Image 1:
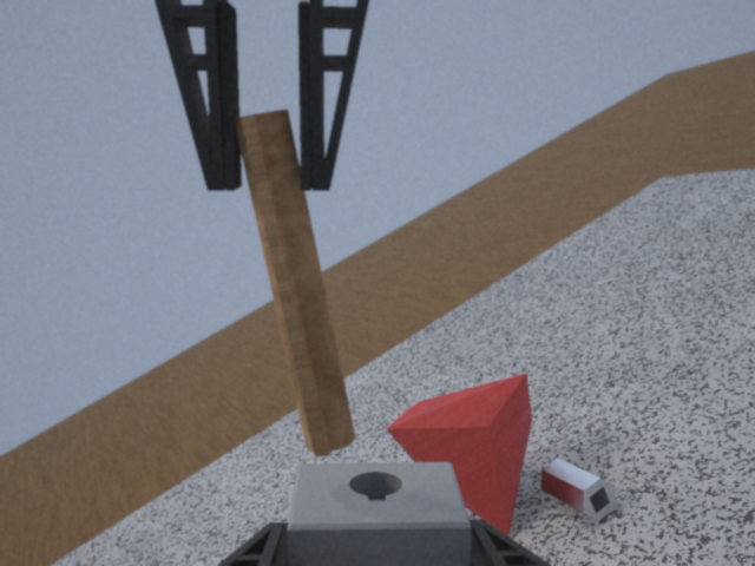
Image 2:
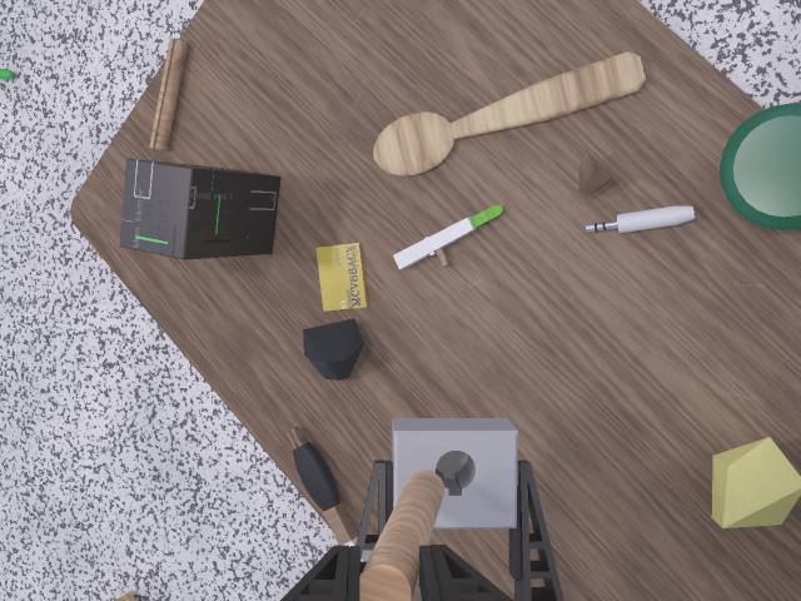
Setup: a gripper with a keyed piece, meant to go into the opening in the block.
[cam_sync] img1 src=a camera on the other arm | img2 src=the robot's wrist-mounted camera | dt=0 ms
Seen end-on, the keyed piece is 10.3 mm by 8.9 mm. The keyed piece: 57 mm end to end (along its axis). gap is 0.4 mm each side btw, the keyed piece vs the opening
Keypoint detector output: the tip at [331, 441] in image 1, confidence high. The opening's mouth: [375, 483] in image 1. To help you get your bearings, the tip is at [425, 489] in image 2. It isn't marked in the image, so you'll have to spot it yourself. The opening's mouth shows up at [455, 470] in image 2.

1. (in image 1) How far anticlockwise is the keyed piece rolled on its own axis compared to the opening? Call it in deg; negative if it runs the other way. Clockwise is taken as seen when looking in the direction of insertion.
-15
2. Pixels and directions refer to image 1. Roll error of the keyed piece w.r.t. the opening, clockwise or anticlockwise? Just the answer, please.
Clockwise
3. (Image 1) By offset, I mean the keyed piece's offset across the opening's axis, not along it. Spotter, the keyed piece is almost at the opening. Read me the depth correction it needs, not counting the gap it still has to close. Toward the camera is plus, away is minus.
-2 mm
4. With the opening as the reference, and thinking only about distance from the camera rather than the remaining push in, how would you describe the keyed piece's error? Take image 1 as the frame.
Closer to the camera than the target
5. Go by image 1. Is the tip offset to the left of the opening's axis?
Yes
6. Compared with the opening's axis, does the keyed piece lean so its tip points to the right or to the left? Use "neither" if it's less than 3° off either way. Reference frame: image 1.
Right
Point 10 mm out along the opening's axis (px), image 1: [376, 431]
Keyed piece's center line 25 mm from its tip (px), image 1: [301, 305]
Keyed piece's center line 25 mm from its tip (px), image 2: [410, 525]
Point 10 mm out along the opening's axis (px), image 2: [460, 482]
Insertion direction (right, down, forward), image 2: [-0.04, -0.06, 1.00]
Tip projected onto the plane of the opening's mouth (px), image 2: [422, 478]
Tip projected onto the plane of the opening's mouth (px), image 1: [331, 489]
